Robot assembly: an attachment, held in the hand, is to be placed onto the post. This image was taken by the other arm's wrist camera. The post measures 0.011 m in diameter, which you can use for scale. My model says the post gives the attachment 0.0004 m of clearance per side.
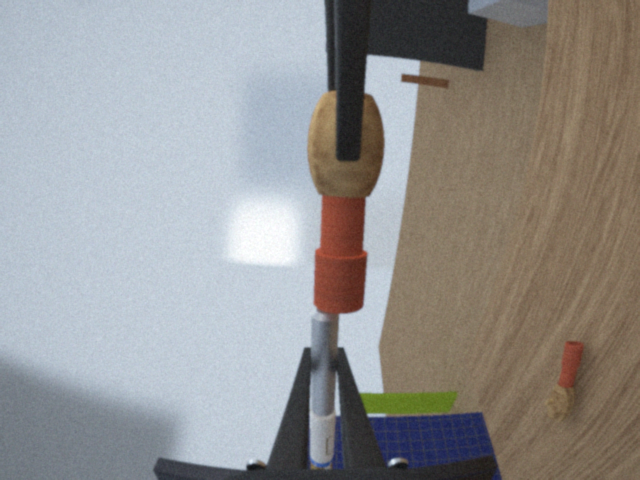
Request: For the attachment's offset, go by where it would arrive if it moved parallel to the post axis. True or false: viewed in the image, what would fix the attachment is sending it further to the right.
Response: False

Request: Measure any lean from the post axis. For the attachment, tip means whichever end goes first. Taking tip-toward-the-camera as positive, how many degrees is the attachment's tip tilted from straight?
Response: 8.4 degrees

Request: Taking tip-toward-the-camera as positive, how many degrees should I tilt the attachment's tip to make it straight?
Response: -8.4 degrees
